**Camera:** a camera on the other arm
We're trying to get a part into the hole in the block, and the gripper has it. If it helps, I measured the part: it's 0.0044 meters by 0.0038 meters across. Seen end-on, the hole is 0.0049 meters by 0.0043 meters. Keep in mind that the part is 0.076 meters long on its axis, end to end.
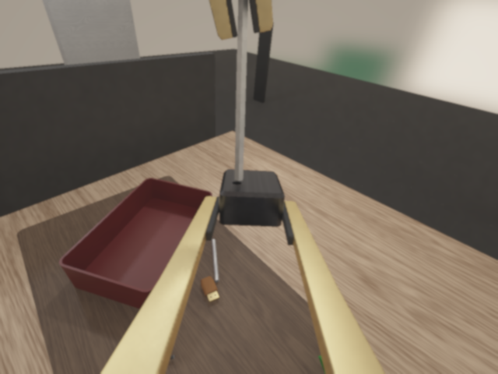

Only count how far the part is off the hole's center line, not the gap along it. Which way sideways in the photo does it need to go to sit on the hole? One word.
left

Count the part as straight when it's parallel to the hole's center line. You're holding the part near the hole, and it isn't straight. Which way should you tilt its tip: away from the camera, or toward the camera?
away
